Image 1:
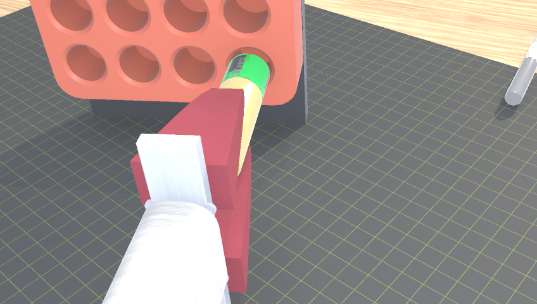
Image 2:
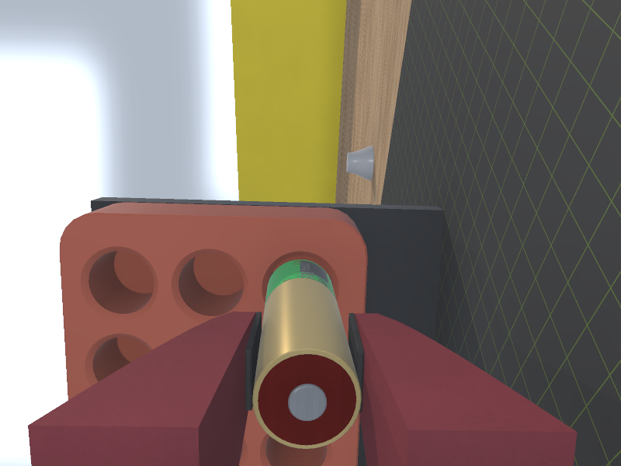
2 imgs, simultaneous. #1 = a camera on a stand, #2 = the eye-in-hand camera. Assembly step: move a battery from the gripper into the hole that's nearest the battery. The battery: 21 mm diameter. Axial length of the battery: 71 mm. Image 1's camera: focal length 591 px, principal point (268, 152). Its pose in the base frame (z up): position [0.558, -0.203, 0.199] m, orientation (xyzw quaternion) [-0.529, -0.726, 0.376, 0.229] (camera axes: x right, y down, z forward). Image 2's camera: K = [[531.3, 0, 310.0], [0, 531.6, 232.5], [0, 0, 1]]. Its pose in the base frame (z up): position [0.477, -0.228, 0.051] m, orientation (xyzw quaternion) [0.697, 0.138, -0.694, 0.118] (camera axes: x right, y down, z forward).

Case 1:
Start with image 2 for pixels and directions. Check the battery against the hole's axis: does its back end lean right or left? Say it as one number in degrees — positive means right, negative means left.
2.0

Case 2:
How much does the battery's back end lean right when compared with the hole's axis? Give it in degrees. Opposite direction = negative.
2.0

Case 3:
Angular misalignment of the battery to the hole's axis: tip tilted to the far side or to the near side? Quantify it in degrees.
0.6 degrees to the near side

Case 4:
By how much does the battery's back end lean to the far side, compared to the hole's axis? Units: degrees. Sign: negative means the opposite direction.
0.6
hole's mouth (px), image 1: (249, 69)
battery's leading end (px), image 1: (249, 71)
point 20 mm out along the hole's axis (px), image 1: (242, 90)
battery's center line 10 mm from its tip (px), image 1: (245, 82)
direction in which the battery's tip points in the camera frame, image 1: [0.17, -0.64, 0.75]
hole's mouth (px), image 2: (300, 289)
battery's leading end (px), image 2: (299, 290)
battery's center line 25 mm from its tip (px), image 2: (301, 318)
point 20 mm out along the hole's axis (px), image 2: (299, 308)
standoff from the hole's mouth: 2.4 mm
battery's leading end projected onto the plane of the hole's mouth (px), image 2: (300, 288)
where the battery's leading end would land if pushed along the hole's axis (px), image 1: (250, 69)
